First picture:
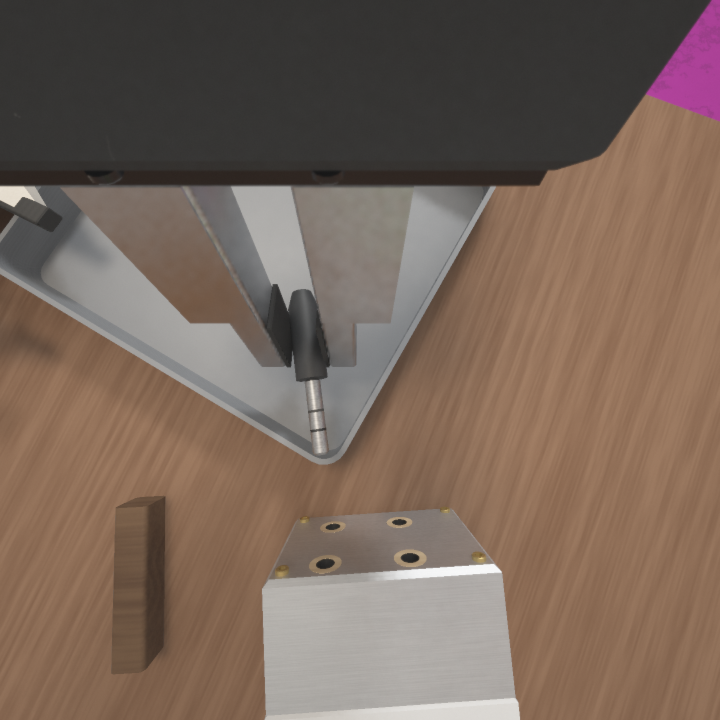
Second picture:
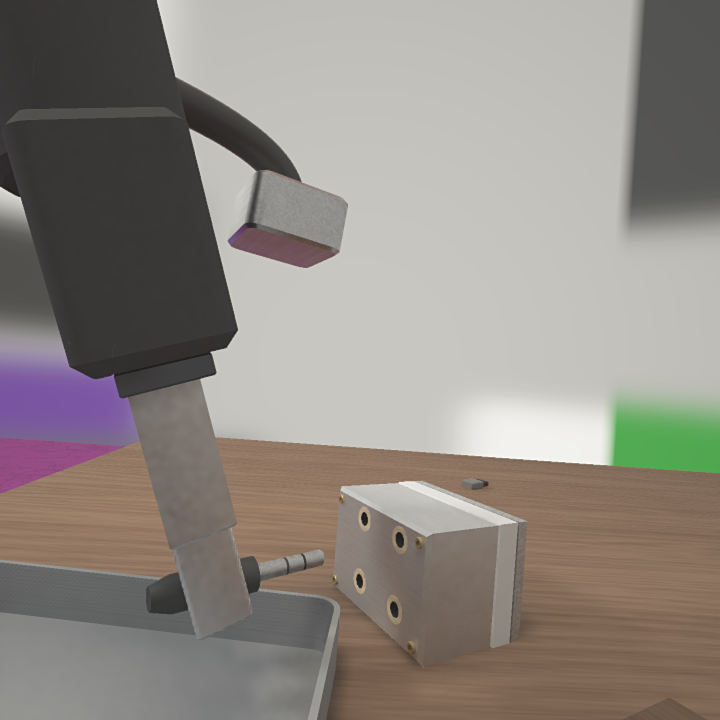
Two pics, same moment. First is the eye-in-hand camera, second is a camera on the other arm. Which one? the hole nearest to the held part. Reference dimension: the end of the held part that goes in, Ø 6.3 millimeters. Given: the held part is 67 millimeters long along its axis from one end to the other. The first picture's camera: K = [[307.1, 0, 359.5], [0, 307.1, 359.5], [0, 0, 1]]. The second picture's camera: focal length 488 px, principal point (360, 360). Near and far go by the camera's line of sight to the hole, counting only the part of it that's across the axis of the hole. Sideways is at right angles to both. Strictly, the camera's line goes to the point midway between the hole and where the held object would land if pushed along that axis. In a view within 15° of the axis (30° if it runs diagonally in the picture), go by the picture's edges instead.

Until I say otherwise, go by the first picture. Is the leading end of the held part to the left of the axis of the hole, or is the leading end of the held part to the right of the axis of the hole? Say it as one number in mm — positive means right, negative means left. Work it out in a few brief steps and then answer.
Tip at (321, 454), hole at (325, 563)
Gap along the axis ≈ 38.8 mm
Pushed straight in, it lands at (326, 559)
Its miss has a component of 1.6 px right
Scale that way ≈ 2.71 px/mm
Offset = 1.6 / 2.71 = 0.6 mm
=> 0.6

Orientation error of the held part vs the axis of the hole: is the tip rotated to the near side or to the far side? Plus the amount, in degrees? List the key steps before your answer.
If it were straight, the held part would be seen about 80° from end-on
It's seen about 84° from end-on
Its back end leans 84 - 80 = 4° to the far side, so its tip points to the near side
=> Near side, 4°

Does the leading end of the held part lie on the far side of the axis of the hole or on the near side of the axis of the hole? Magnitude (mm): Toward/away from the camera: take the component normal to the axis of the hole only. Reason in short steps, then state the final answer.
The first picture: tip at (321, 454), hole at (325, 563)
The second picture: tip at (322, 557), hole at (399, 539)
Let g be the gap along the axis, d the offset away from the first picture's camera, and s the offset to the right in the first picture
s ≈ 0.6 mm
In the first picture it looks 35.9 mm out along the axis: 0.89 g + 0.45 d = 35.9
In the second picture it looks 2.8 mm across the axis (down is positive): 0.97 d - 0.25 s = 2.8
Solving: g = 38.8 mm, d = 3.0 mm
=> Far side, 3.0 mm

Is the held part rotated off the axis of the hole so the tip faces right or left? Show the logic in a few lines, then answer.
Tip at (321, 454)
50 mm back along its center line: (306, 331)
If it were straight, that would be at (314, 329)
The difference has a component of 8.7 px left
At about 2.44 px/mm, that's 8.7 / 2.44 = 3.6 mm
Its back end leans asin(3.6 / 50) = 4° that way, so its tip points right
=> Right
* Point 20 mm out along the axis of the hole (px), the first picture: (322, 507)
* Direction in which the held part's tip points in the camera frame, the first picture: [0.15, 0.98, -0.16]
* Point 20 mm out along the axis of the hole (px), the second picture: (361, 544)
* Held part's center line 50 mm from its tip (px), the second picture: (200, 586)
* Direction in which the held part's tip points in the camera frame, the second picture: [0.82, 0.02, 0.57]
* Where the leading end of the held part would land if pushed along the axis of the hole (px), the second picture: (399, 546)
